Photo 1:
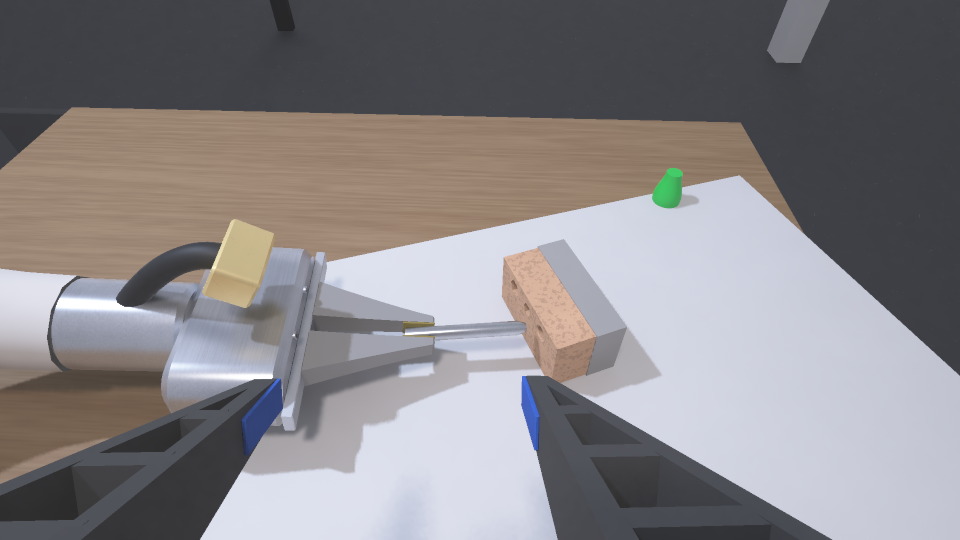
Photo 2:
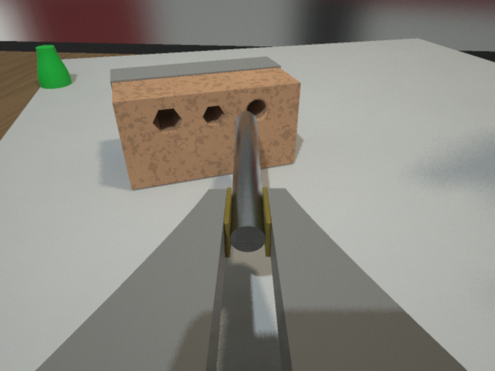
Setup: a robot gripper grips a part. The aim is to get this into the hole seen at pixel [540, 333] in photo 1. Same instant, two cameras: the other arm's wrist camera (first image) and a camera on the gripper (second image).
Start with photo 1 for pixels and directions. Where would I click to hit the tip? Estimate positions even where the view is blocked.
(526, 327)
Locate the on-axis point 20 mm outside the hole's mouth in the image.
(510, 342)
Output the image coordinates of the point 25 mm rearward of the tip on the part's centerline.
(486, 329)
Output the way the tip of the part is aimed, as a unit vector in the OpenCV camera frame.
[1.00, -0.06, 0.02]
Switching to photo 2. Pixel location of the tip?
(246, 116)
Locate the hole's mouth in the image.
(257, 110)
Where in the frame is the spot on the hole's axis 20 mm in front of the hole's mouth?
(273, 128)
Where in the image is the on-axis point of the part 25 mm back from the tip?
(246, 144)
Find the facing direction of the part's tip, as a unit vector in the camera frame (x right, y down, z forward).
[-0.01, -0.57, 0.82]
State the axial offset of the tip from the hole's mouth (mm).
6.5
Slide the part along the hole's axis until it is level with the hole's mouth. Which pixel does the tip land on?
(242, 111)
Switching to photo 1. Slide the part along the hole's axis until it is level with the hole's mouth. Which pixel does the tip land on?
(535, 324)
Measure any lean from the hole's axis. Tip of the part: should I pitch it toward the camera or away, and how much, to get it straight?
Away, 11°
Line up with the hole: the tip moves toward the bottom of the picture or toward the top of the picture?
down
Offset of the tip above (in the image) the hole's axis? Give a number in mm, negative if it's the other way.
6.1
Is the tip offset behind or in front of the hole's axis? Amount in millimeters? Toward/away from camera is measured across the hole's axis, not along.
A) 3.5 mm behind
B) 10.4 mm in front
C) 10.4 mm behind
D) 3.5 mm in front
A
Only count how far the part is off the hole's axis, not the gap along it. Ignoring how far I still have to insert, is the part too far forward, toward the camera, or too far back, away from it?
It's too far back.
